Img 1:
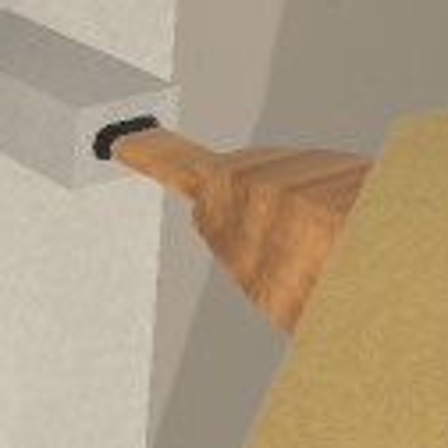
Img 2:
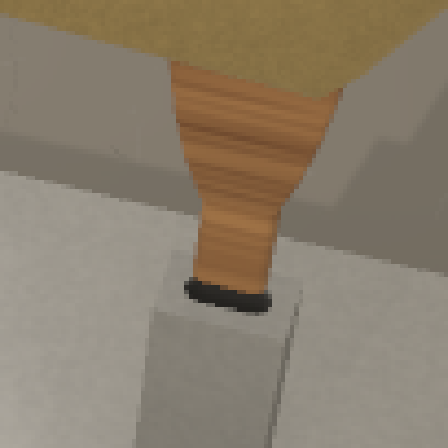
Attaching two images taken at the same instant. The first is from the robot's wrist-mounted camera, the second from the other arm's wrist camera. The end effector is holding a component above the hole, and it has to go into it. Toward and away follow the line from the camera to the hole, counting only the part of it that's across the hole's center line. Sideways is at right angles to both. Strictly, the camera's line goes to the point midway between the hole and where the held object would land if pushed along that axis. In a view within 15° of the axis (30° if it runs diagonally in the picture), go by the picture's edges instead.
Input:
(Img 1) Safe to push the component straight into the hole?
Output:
Yes. It's lined up and straight, so slide it straight in.
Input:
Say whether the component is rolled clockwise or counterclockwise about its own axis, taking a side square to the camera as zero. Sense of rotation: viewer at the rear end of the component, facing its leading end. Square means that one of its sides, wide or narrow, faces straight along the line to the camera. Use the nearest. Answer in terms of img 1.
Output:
counterclockwise
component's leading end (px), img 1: (137, 142)
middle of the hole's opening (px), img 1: (126, 137)
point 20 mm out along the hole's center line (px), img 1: (365, 253)
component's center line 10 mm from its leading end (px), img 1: (251, 198)
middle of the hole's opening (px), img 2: (228, 294)
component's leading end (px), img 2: (229, 279)
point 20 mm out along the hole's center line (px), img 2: (273, 27)
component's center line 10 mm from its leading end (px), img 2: (250, 152)
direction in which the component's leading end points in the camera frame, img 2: [0.00, 0.52, 0.85]
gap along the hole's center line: 1.2 mm
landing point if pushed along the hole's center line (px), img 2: (227, 293)
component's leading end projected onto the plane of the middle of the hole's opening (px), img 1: (125, 136)
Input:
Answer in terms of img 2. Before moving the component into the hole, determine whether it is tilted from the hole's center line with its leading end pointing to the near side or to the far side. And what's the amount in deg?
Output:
0.2 deg to the far side
